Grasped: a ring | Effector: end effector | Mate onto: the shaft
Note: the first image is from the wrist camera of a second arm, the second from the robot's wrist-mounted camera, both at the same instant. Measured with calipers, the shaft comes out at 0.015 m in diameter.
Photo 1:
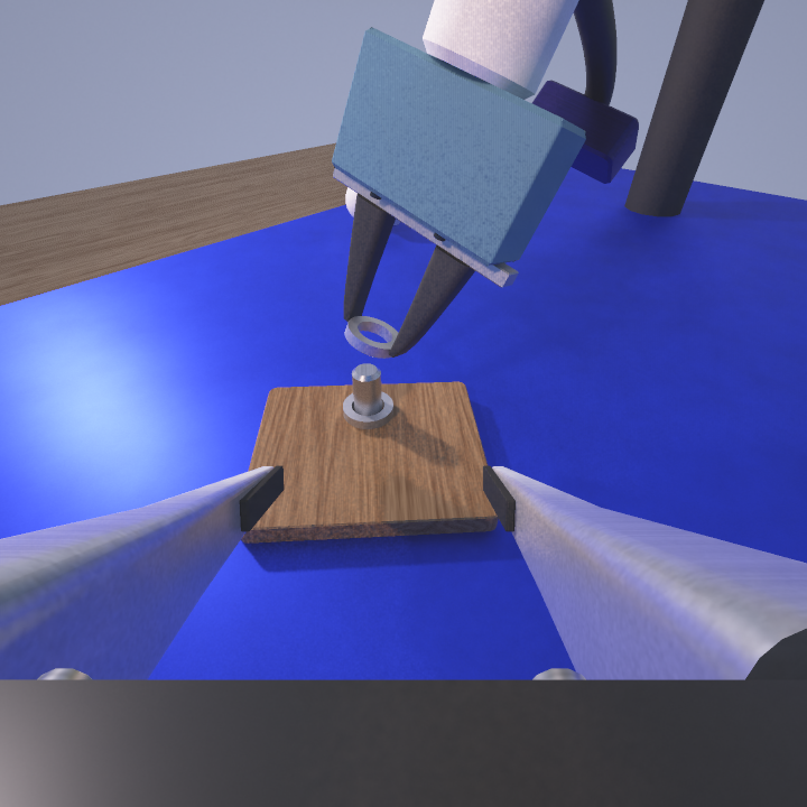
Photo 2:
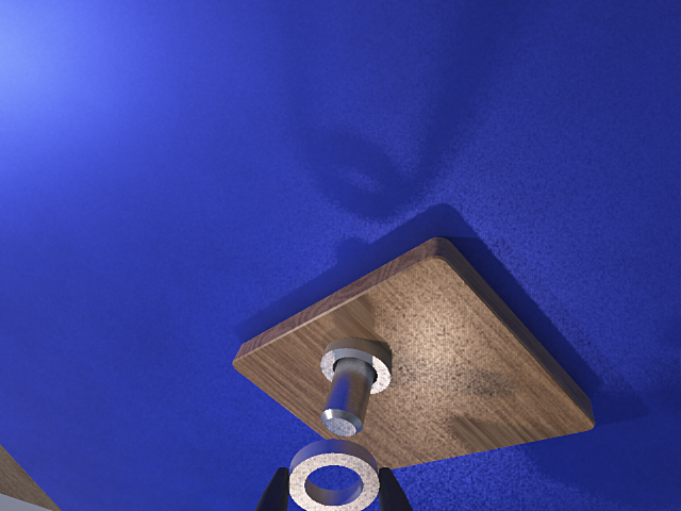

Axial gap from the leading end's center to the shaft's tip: 16.1 mm
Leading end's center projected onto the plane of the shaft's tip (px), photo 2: (345, 424)
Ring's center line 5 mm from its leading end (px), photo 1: (375, 332)
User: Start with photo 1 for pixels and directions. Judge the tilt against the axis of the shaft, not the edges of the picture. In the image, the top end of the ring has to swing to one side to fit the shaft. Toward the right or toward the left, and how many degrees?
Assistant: Toward the left, 21°
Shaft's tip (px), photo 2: (340, 427)
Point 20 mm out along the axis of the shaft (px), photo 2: (324, 485)
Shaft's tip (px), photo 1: (366, 369)
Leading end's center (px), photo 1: (371, 341)
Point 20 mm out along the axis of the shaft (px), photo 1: (364, 335)
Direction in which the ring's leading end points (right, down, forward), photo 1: [-0.36, 0.74, 0.57]
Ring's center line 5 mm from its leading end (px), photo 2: (333, 484)
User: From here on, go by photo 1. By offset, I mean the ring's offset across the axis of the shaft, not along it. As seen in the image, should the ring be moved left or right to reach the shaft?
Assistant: Left
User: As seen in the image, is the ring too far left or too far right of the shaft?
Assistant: Too far right
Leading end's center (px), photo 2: (333, 470)
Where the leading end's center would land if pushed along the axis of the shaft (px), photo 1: (372, 368)
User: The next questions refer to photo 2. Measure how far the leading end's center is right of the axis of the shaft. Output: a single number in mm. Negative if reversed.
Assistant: 1.5
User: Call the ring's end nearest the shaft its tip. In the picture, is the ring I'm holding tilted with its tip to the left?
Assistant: Yes
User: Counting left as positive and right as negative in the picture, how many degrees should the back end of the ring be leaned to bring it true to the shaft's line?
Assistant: 12°
